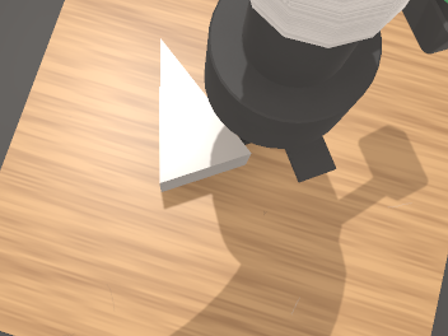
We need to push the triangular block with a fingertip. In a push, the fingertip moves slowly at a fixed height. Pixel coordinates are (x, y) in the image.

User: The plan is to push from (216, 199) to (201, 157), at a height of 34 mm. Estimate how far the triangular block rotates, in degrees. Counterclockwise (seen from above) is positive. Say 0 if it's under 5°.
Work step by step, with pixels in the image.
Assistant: In the image, it goes mostly up.
The center of mass is at (189, 130). Projected to the push's height, it's at (189, 125).
The push's line passes through the center of mass.
Pushing up, through the center of mass, slides it with almost no turn.
Answer: 0
